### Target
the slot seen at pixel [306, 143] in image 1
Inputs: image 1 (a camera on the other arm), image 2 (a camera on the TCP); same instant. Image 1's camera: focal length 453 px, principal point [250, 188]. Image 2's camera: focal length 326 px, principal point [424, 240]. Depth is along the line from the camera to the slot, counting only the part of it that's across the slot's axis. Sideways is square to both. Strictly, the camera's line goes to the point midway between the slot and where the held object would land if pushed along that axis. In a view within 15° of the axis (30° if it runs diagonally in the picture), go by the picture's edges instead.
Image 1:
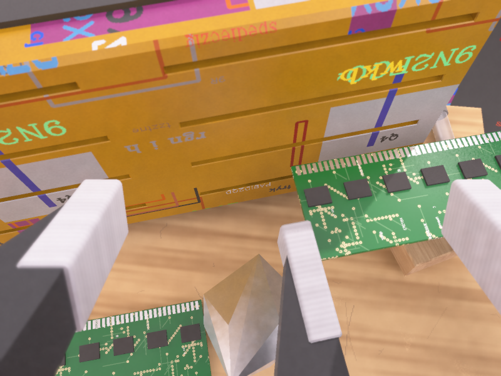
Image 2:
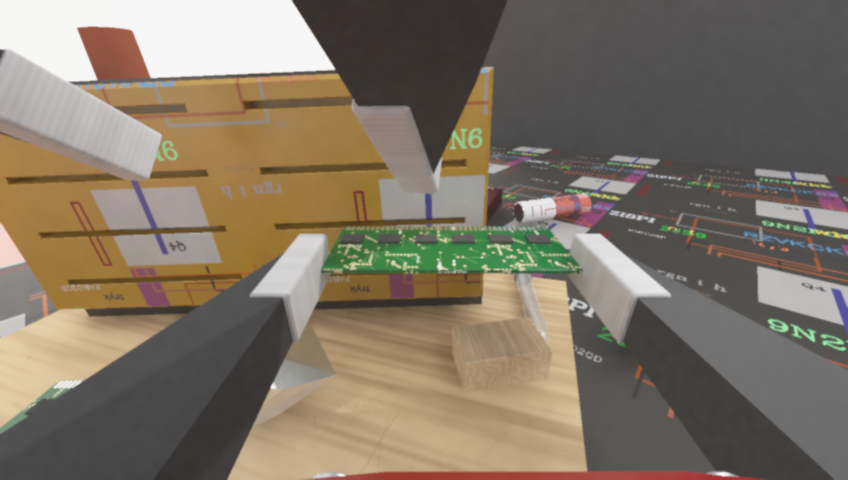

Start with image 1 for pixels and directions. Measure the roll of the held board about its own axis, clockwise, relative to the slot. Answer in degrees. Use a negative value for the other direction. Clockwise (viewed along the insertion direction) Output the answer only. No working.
+2

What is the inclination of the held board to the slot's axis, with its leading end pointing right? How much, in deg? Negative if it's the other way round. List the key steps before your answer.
Leading end at [404, 147]
30 mm back along its center line: [435, 224]
If it were straight, that would be at [435, 224]
The difference has a component of 0.5 px left
At about 3.19 px/mm, that's 0.5 / 3.19 = 0.2 mm
Its back end leans asin(0.2 / 30) = 0° that way
Answer: 0

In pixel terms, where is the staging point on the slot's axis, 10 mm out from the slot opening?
[313, 166]

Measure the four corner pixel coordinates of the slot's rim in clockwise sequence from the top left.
[192, 162], [417, 120], [415, 124], [194, 166]

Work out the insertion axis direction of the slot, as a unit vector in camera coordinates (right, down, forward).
[-0.20, -0.88, 0.43]

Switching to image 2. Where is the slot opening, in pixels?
[369, 223]

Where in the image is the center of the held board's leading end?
[445, 228]

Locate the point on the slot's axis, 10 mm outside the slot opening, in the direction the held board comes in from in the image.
[365, 233]

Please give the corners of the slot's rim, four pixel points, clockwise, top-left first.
[275, 224], [463, 217], [463, 223], [277, 230]

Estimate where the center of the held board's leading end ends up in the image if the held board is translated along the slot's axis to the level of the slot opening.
[444, 219]

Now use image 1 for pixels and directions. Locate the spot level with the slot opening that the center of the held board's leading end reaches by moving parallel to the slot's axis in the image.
[394, 125]
